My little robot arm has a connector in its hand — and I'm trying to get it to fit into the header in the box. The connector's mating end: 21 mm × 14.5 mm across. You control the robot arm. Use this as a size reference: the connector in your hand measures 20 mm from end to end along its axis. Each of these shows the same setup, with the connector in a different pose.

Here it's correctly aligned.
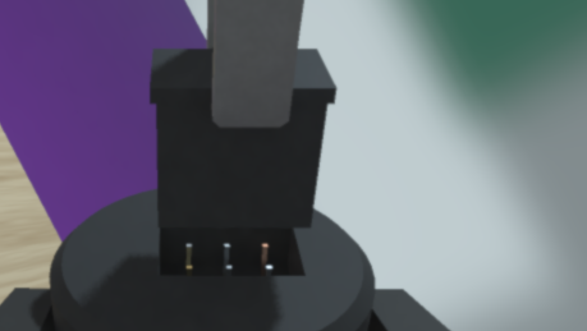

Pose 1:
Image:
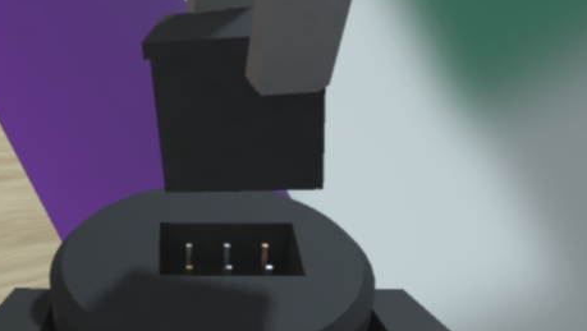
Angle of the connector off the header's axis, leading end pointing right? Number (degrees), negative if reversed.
+5.9

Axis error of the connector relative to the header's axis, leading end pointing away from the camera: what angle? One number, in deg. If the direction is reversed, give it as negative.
-2.9

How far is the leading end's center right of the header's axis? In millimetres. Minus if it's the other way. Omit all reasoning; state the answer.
+2.0

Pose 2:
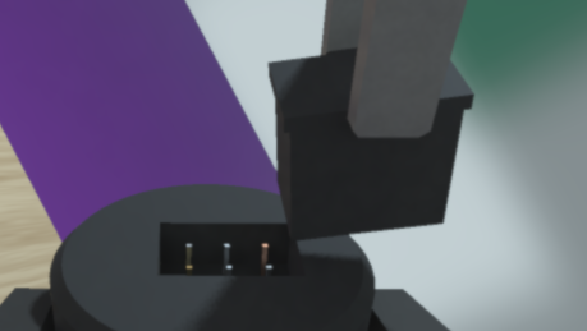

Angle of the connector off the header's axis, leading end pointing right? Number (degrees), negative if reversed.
+5.7

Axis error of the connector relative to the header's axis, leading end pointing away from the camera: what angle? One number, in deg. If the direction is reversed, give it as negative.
+8.6

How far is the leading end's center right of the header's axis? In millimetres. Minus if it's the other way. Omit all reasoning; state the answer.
+17.9

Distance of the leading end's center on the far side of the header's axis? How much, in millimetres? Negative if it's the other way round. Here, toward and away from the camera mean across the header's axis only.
+4.3

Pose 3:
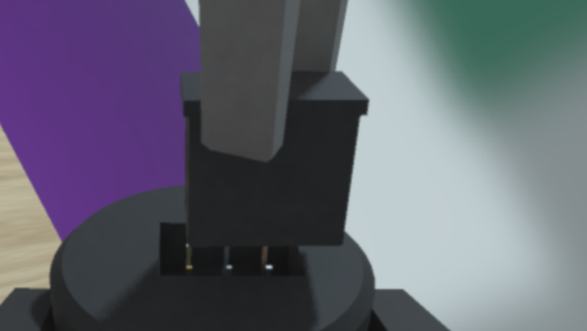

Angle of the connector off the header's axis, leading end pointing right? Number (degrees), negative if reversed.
+0.7

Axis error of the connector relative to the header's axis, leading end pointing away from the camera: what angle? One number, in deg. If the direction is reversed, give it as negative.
-6.3

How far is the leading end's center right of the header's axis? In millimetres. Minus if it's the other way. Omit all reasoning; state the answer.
+4.2

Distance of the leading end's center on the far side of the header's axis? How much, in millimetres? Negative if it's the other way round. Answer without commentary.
-2.2

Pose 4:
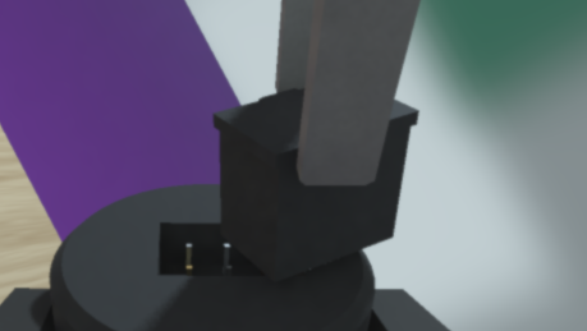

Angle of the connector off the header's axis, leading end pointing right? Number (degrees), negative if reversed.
+3.1

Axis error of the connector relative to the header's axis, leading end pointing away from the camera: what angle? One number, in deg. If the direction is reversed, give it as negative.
+1.4

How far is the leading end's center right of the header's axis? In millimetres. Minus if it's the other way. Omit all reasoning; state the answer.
+11.4

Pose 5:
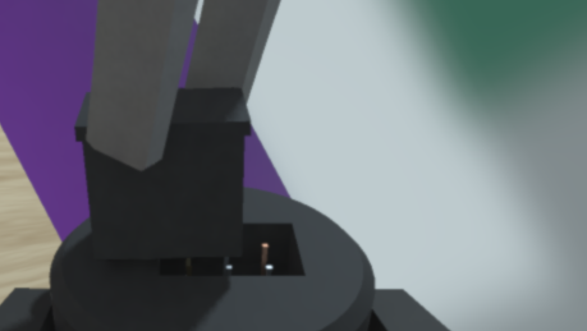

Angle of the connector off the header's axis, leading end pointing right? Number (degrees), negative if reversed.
+2.0

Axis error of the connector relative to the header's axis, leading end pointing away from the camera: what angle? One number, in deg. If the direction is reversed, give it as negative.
-4.1

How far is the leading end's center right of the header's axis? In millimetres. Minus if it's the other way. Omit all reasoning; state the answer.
-9.2

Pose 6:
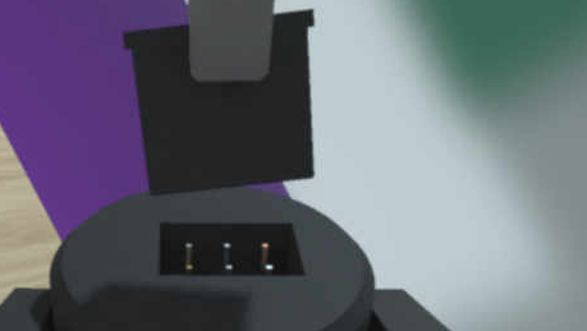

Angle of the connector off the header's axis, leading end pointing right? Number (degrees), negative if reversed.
+8.0

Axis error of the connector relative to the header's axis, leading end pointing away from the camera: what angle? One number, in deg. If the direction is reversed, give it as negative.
-16.2

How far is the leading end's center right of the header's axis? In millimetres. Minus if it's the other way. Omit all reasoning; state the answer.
-0.5

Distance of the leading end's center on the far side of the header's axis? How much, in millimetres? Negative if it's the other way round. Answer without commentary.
-3.3

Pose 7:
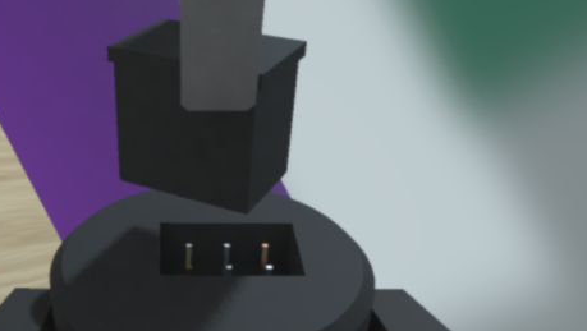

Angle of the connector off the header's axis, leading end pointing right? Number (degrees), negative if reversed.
0.0

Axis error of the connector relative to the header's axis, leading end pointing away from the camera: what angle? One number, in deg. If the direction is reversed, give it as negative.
0.0

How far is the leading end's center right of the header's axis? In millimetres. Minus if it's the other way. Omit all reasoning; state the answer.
-4.2

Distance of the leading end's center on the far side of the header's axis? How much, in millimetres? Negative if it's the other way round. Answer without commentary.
+5.5
